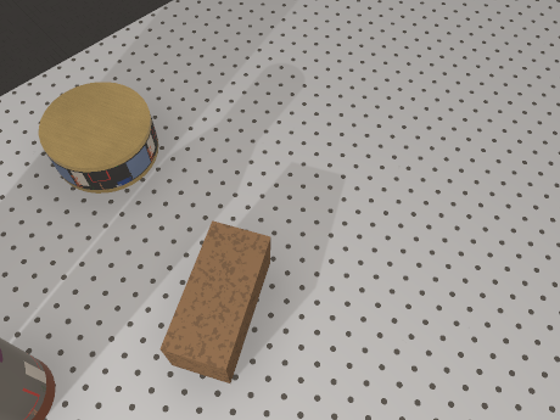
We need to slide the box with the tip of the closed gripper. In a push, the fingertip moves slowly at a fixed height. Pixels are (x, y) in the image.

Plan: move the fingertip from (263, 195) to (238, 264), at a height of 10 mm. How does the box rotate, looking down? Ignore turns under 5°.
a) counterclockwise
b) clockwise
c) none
c

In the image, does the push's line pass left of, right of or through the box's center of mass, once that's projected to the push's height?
Through it

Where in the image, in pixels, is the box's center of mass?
(221, 301)
